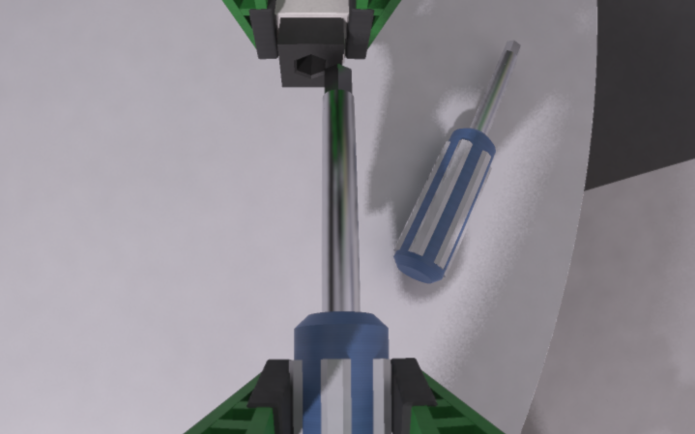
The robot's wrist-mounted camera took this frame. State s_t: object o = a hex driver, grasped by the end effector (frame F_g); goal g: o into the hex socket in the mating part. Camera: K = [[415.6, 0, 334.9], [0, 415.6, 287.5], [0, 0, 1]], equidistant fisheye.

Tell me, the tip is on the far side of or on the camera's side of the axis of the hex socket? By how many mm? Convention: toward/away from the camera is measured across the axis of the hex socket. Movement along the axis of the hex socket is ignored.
far side, 0.3 mm
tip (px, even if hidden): (337, 72)
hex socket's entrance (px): (311, 67)
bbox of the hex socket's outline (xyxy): [296, 56, 325, 76]
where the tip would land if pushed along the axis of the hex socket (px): (337, 67)
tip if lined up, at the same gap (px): (310, 71)
